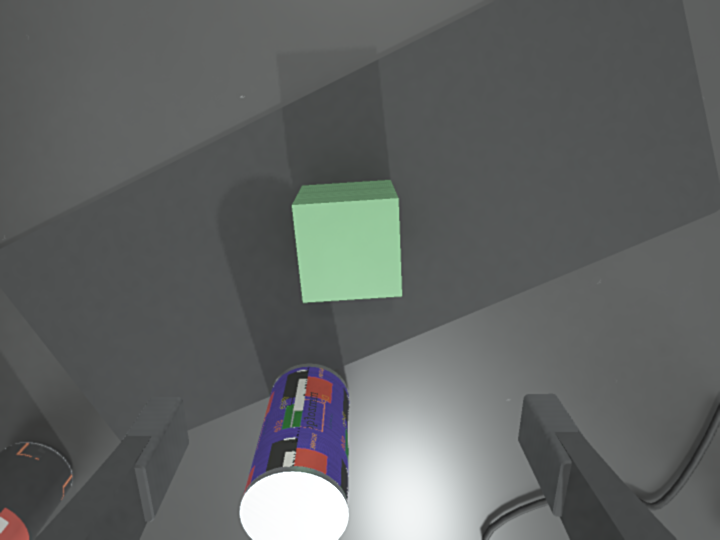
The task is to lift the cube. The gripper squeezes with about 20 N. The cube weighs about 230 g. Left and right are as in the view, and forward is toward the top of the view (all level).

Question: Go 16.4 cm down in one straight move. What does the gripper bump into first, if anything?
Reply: Nothing
